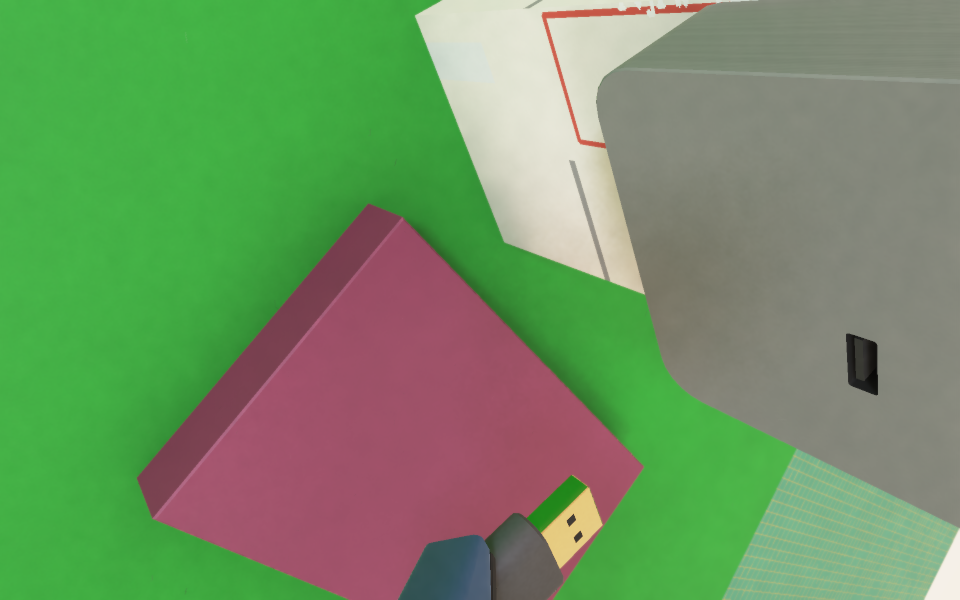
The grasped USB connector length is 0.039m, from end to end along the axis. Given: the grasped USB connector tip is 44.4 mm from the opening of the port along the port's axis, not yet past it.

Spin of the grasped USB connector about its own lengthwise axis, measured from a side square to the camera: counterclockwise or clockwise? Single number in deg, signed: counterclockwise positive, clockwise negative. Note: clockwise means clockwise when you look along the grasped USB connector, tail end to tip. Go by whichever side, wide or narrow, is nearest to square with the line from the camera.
32
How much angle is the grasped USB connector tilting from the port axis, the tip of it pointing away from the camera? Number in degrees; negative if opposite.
0
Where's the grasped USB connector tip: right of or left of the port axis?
Left
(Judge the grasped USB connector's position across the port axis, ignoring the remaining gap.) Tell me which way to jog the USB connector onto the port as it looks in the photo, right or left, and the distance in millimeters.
Right, 17.1 millimeters
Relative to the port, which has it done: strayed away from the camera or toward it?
away
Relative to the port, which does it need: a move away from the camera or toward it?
toward
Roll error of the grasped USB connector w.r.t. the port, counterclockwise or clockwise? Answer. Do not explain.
Clockwise
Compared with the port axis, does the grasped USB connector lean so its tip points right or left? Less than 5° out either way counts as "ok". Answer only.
ok
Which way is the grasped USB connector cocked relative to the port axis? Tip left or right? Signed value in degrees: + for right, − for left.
0
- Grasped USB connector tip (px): (587, 499)
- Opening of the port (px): (862, 364)
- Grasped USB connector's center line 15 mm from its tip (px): (528, 558)
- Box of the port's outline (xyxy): [845, 332, 878, 396]
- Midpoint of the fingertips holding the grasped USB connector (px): (485, 590)
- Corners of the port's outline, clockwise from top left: (845, 332), (877, 342), (878, 396), (848, 384)
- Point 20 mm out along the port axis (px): (793, 442)
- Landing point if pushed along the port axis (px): (737, 350)
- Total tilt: 0°
